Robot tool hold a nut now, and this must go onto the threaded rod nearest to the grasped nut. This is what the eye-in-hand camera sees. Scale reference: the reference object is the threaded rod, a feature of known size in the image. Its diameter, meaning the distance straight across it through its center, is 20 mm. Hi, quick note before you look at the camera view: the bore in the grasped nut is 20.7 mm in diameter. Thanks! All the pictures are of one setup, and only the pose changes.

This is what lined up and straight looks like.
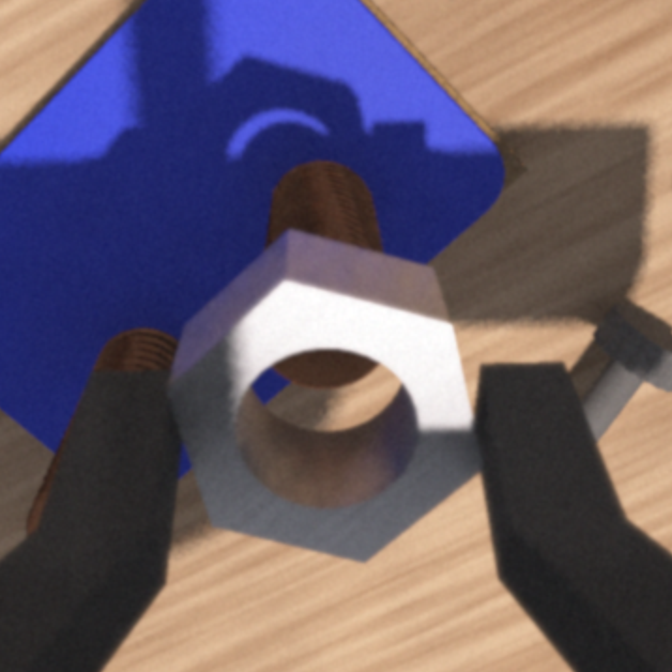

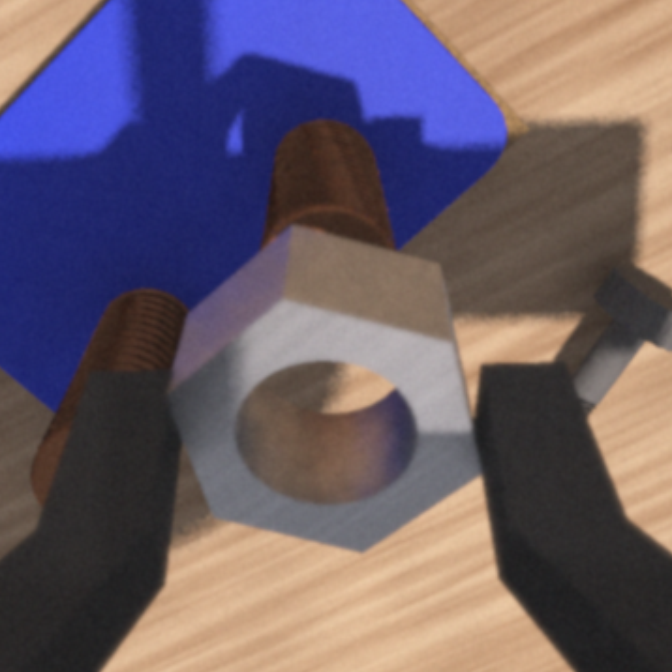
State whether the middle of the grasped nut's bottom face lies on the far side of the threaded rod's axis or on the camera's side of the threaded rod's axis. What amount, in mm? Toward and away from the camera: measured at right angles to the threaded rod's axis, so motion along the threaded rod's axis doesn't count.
far side, 5.4 mm

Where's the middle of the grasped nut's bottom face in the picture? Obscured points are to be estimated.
(329, 348)

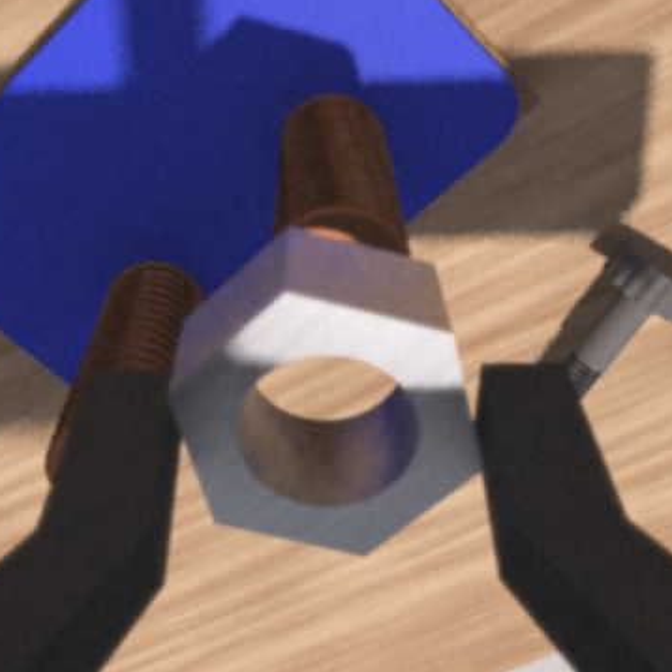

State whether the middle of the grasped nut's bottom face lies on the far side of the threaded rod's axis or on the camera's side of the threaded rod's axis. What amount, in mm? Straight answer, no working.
far side, 5.3 mm

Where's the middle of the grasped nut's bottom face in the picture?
(325, 353)

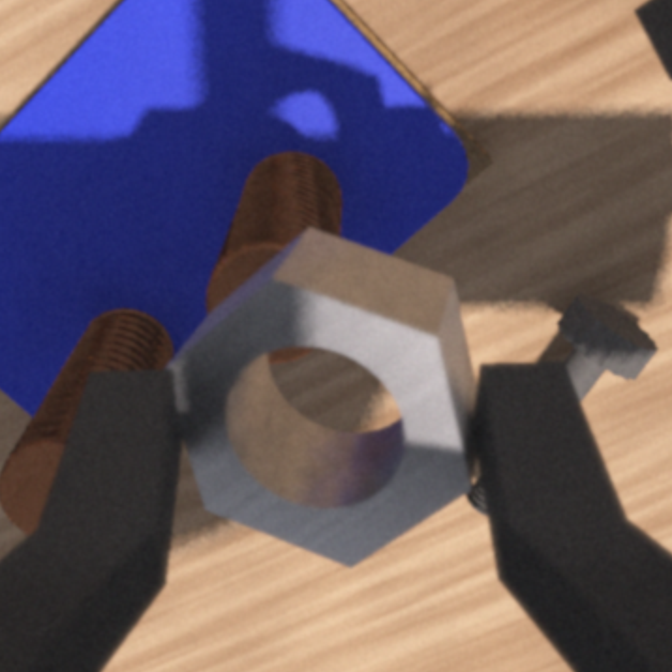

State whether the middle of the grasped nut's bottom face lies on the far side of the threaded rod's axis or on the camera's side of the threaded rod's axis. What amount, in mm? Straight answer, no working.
camera's side, 2.1 mm

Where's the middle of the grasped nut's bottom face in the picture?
(344, 361)

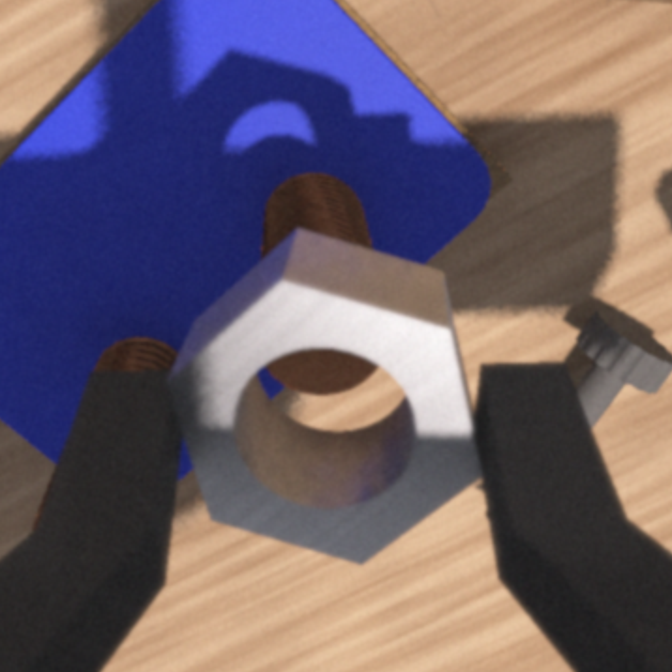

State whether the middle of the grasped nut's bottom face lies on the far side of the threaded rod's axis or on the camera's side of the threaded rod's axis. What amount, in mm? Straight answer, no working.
camera's side, 3.2 mm

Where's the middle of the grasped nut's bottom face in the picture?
(334, 360)
